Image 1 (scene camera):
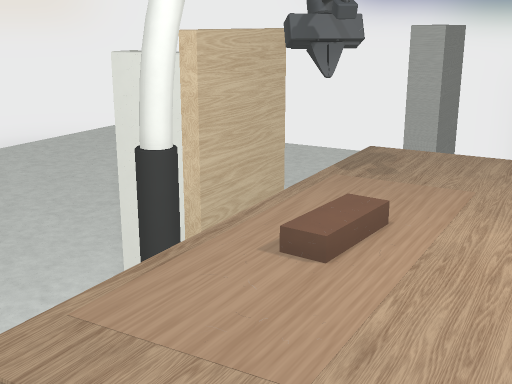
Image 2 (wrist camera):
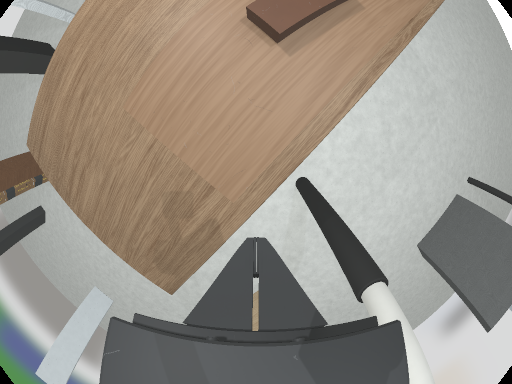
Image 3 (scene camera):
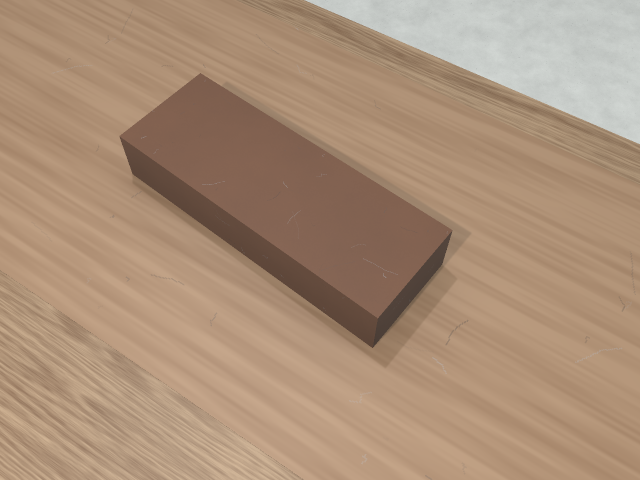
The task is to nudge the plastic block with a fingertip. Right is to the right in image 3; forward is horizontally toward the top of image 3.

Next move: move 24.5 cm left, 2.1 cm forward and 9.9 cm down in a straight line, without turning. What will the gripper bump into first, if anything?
Nothing
